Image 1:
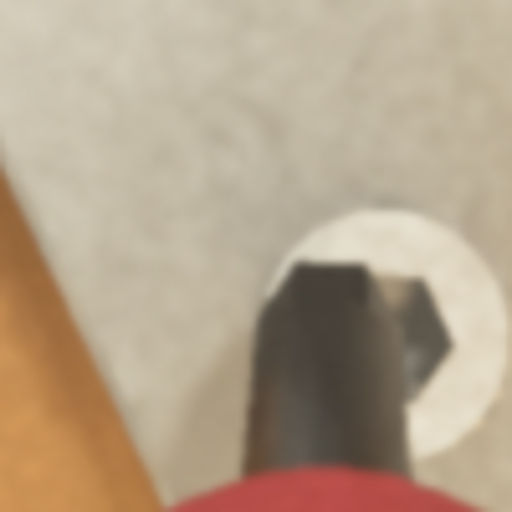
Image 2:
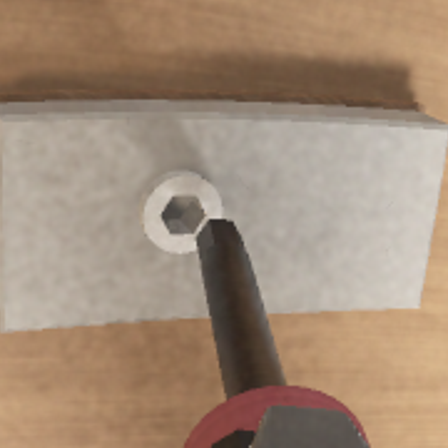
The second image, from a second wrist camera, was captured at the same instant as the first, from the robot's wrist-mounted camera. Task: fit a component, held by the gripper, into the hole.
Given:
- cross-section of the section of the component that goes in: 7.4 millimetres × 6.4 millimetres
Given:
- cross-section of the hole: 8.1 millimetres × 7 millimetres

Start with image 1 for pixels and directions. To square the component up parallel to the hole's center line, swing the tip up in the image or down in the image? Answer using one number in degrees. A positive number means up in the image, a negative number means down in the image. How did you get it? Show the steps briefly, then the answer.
Tip at (328, 320)
20 mm back along its center line: (327, 430)
If it were straight, that would be at (245, 369)
The difference has a component of 60.7 px down in the image
At about 22.14 px/mm, that's 60.7 / 22.14 = 2.7 mm
Its tail end leans asin(2.7 / 20) = 8° that way, so its tip points up in the image
Final answer: -8

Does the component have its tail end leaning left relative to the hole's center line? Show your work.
Tip at (328, 320)
20 mm back along its center line: (327, 430)
If it were straight, that would be at (245, 369)
The difference has a component of 79.3 px right
At about 21.75 px/mm, that's 79.3 / 21.75 = 3.6 mm
Its tail end leans asin(3.6 / 20) = 10° that way, so its tip points left
Final answer: no

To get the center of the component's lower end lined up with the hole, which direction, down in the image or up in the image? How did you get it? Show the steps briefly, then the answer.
Tip at (328, 320), hole at (384, 337)
Gap along the axis ≈ 12.1 mm
Pushed straight in, it lands at (368, 297)
Its miss has a component of 40.6 px up in the image
Scale that way ≈ 18.25 px/mm
Offset = 40.6 / 18.25 = 2.2 mm
Final answer: down
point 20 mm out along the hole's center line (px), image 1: (315, 384)
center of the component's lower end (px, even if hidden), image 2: (218, 237)
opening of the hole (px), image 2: (183, 214)
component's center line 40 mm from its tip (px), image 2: (251, 369)
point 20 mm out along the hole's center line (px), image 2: (219, 252)
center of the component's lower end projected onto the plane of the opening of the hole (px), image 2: (196, 215)
